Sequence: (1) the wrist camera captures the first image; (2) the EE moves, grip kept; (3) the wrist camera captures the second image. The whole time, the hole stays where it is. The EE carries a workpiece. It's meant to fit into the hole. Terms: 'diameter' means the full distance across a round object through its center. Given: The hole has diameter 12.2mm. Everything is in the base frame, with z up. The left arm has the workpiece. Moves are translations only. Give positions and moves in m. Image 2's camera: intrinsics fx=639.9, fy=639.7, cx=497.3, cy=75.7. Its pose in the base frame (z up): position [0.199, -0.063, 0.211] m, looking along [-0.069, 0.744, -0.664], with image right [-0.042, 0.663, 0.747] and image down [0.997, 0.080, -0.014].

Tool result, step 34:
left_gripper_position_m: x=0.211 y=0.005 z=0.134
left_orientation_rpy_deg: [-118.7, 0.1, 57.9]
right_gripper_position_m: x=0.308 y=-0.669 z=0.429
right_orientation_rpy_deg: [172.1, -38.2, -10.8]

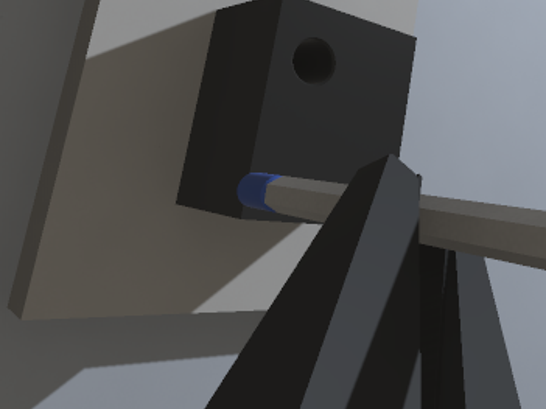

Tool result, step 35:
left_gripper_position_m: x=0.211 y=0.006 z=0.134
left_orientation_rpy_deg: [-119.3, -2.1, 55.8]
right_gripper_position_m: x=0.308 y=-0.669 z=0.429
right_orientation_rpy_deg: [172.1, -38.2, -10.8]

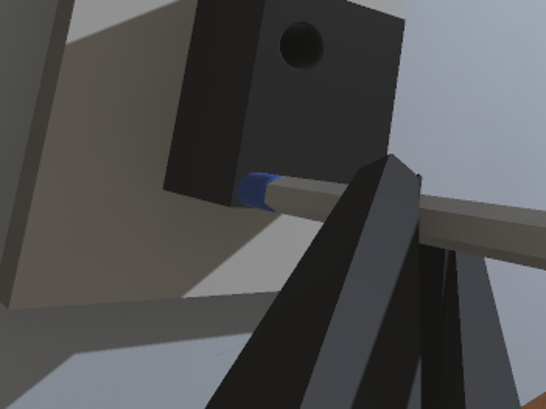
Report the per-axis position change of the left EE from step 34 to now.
x=0.000 y=0.001 z=0.000

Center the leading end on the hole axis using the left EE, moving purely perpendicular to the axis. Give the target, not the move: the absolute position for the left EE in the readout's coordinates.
x=0.177 y=0.030 z=0.134
